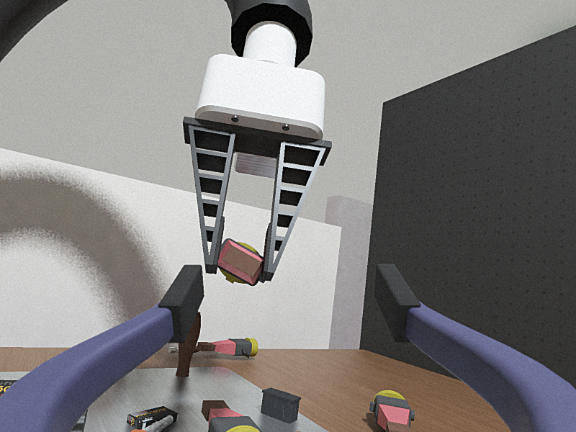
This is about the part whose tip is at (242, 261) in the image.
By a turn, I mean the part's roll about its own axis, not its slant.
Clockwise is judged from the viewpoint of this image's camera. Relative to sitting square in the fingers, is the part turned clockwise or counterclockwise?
clockwise
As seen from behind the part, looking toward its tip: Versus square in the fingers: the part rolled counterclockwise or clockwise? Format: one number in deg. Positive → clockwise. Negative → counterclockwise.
-21.7
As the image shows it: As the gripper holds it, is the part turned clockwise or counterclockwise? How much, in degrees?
clockwise, 21.7°
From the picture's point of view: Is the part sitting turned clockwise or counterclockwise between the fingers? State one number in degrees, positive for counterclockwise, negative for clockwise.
-21.7
